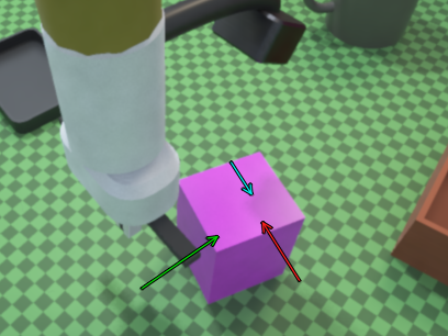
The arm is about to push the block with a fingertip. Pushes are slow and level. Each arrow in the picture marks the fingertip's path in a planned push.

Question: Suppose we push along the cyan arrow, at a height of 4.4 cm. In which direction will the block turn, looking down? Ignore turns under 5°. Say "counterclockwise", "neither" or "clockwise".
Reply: clockwise

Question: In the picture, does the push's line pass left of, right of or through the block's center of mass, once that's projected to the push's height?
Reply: Right of it

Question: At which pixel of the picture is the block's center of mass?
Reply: (233, 229)

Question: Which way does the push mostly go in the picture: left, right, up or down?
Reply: down
